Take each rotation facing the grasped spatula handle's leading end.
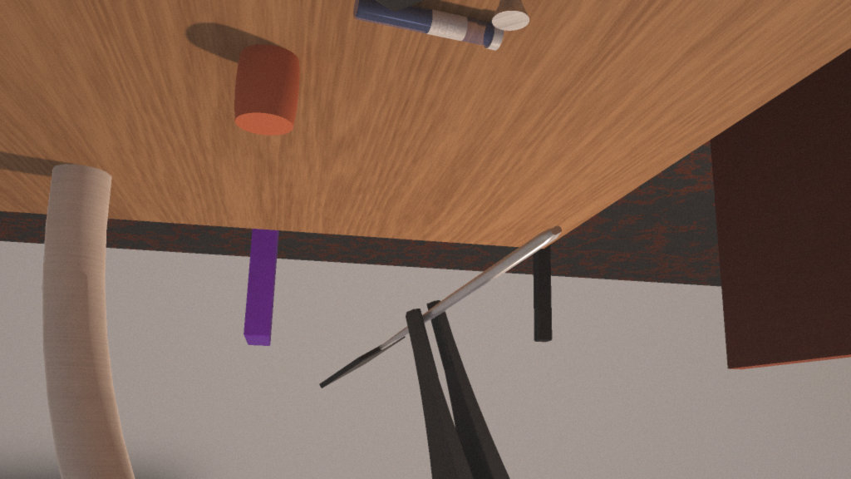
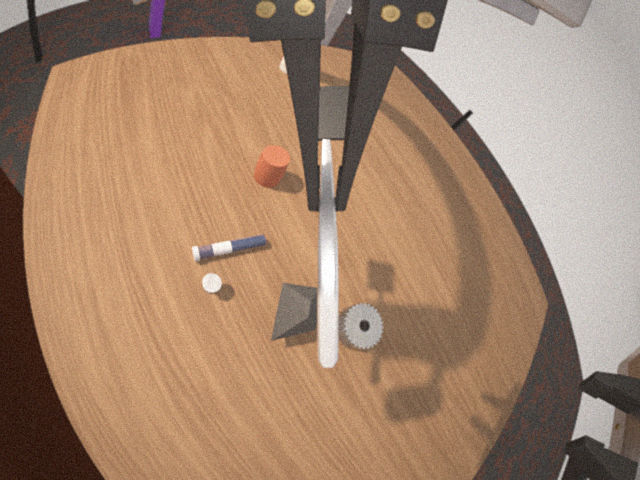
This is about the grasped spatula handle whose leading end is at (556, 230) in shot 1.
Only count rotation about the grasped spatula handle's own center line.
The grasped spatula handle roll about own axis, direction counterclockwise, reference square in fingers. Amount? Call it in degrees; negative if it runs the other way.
+4
